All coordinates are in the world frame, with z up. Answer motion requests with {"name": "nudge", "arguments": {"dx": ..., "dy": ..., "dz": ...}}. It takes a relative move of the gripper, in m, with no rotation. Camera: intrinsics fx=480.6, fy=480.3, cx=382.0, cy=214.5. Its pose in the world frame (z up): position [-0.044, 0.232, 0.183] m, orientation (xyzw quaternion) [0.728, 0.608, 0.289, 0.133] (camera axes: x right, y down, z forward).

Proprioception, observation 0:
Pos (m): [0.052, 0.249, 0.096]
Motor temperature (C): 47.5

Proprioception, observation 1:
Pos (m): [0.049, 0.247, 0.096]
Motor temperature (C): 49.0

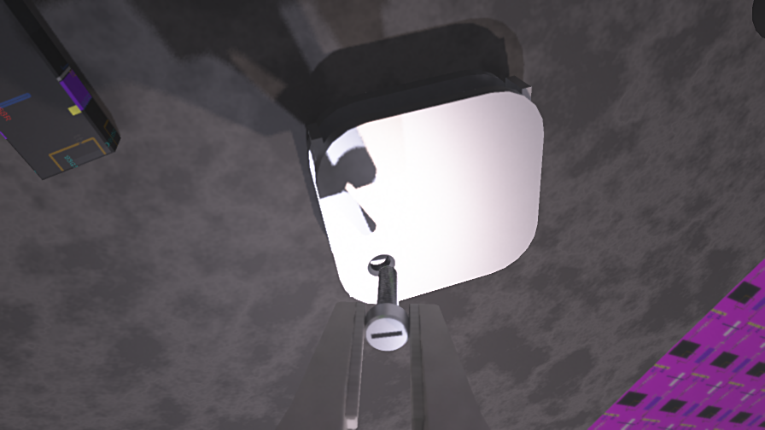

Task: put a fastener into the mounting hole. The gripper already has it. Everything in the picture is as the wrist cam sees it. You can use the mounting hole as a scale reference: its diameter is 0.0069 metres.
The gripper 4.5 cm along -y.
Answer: {"name": "nudge", "arguments": {"dx": 0.000, "dy": -0.045, "dz": 0.000}}
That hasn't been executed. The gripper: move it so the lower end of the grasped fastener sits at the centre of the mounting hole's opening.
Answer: {"name": "nudge", "arguments": {"dx": 0.008, "dy": 0.001, "dz": -0.013}}
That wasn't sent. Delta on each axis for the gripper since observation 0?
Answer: [-0.003, -0.002, 0.000]
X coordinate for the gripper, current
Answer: 0.049 m
